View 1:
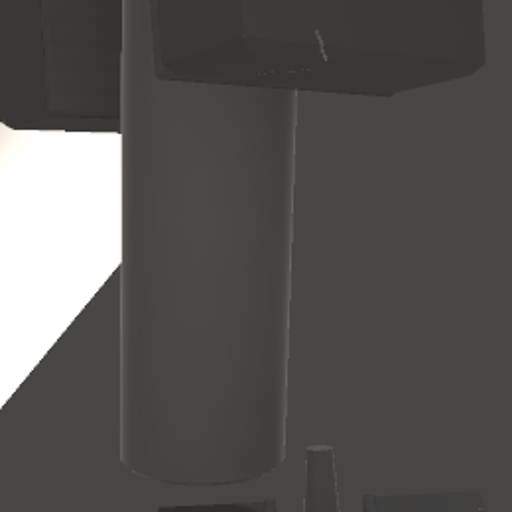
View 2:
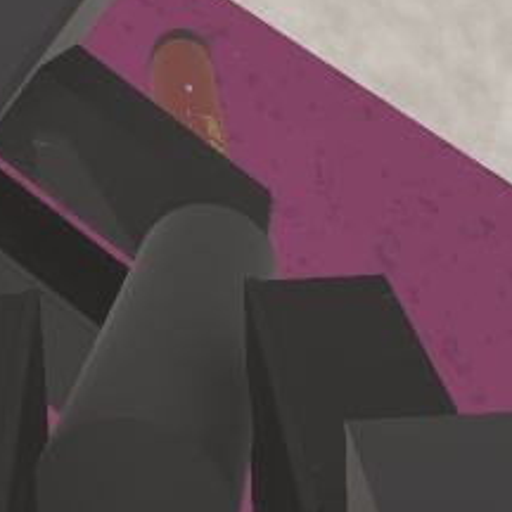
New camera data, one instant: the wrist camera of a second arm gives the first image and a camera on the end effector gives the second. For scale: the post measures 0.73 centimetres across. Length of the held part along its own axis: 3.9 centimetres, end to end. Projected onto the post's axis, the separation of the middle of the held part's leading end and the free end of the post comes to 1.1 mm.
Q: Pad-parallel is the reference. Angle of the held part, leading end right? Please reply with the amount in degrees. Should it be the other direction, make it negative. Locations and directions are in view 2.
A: +11

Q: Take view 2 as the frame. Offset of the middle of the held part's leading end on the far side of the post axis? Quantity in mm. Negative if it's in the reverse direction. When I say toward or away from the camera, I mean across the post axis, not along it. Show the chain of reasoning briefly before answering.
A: View 2: leading end at (208, 270), post at (212, 384)
View 1: leading end at (202, 456), post at (319, 447)
Let g be the gap along the axis, d the offset away from view 2's camera, and s the offset to the right in view 2
s ≈ 0.7 mm
In view 2 it looks -9.6 mm out along the axis: 0.46 g + 0.89 d - 0.01 s = -9.6
In view 1 it looks -0.3 mm out along the axis: 0.98 g + 0.13 d + 0.14 s = -0.3
Solving: g = 1.1 mm, d = -11.3 mm
Answer: -11.3

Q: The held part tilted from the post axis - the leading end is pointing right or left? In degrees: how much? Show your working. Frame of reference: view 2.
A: Leading end at (208, 270)
30 mm back along its center line: (155, 438)
If it were straight, that would be at (228, 451)
The difference has a component of 71.6 px left
At about 15.46 px/mm, that's 71.6 / 15.46 = 4.6 mm
Its back end leans asin(4.6 / 30) = 9° that way, so its leading end points right
Answer: right, 9 degrees

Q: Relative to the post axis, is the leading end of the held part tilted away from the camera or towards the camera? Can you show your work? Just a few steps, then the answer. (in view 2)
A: Leading end at (208, 270)
30 mm back along its center line: (155, 438)
If it were straight, that would be at (228, 451)
The difference has a component of 16.7 px towards the camera
At about 14.18 px/mm, that's 16.7 / 14.18 = 1.2 mm
Its back end leans asin(1.2 / 30) = 2° that way, so its leading end points away from the camera
Answer: away
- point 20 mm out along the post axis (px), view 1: (309, 205)
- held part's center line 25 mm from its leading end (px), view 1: (209, 123)
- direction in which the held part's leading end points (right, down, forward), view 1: [-0.04, 0.98, 0.18]
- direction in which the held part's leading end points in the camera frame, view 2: [0.18, -0.17, 0.97]
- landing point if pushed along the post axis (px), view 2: (207, 265)
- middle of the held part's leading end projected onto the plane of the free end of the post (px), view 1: (203, 471)
